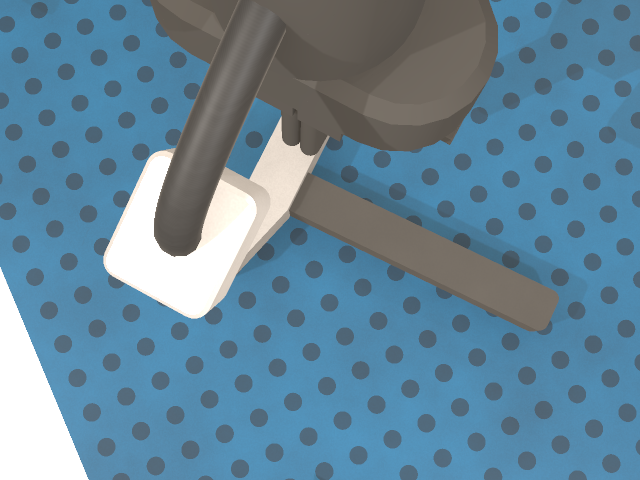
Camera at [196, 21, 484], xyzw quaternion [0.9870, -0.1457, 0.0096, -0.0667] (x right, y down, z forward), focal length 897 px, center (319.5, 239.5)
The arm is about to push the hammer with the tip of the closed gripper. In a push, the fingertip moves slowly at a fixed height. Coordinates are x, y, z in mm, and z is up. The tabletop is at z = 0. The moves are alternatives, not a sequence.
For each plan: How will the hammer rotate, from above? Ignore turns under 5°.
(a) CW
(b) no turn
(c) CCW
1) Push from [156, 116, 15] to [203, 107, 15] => c
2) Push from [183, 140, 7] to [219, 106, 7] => b
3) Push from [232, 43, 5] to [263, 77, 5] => c
